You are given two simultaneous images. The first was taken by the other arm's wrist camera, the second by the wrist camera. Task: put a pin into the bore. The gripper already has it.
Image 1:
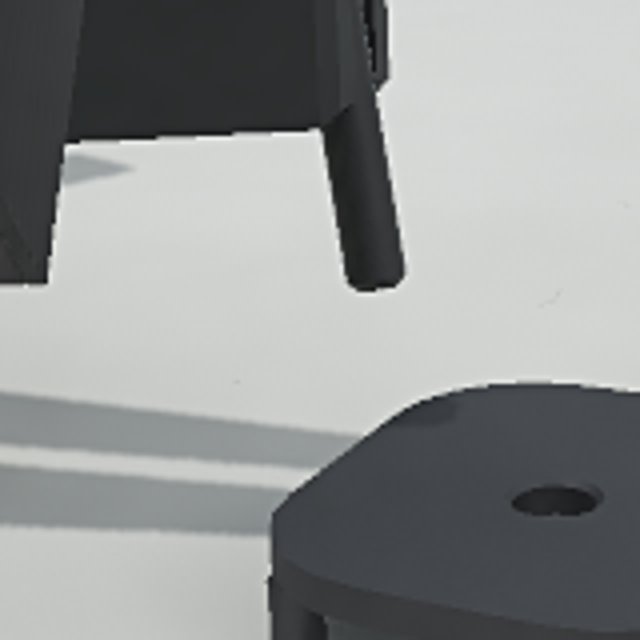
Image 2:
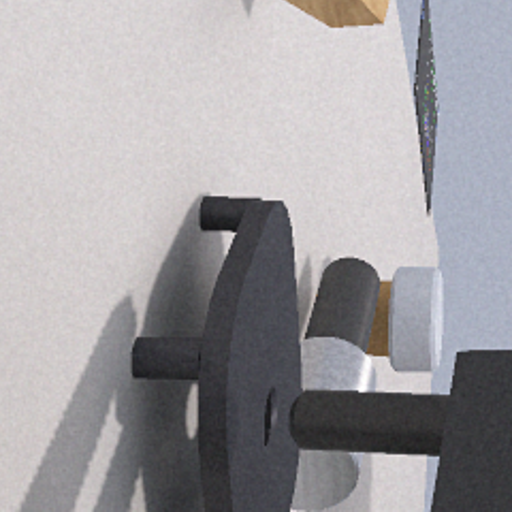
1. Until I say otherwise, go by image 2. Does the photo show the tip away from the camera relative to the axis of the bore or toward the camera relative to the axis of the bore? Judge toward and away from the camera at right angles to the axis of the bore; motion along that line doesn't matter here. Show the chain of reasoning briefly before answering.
Image 2: tip at [296, 418], bore at [270, 419]
Image 1: tip at [378, 288], bore at [554, 496]
Let g be the gap along the axis, d the offset away from image 2's camera, and s the offset downward in image 2
s ≈ -0.1 mm
In image 2 it looks 2.9 mm out along the axis: 0.98 g + 0.19 d = 2.9
In image 1 it looks 22.2 mm out along the axis: 0.92 g - 0.35 d - 0.2 s = 22.2
Solving: g = 10.1 mm, d = -36.8 mm
Answer: Toward
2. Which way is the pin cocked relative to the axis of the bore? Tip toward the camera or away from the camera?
Away
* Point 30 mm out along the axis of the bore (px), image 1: [546, 172]
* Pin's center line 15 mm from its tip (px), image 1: [355, 150]
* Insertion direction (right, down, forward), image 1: [0.06, 0.96, 0.26]
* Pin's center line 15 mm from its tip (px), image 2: [422, 424]
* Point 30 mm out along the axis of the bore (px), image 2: [487, 423]
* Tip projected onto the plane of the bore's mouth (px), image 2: [208, 417]
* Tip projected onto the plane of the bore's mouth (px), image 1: [382, 375]
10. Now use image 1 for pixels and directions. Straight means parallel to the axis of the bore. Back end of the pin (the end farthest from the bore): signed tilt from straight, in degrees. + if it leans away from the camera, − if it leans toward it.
11°
